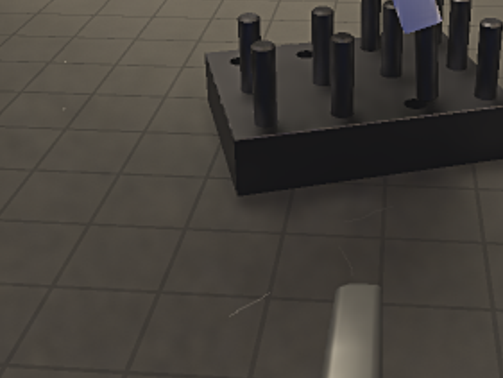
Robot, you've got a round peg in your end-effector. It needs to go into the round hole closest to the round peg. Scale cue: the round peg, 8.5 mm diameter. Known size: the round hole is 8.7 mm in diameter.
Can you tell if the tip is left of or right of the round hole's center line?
Right

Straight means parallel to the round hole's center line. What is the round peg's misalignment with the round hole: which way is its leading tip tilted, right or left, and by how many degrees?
Right, 4 degrees
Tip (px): [427, 98]
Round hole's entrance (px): [415, 103]
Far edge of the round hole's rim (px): [415, 98]
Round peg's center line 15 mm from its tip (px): [426, 61]
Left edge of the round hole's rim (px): [403, 103]
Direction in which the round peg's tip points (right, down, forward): [0.07, 0.91, 0.42]
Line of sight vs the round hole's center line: 64 degrees
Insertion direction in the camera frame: [0.00, 0.90, 0.43]
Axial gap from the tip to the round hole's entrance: 2.1 mm
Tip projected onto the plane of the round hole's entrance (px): [427, 103]
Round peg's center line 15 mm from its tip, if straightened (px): [429, 61]
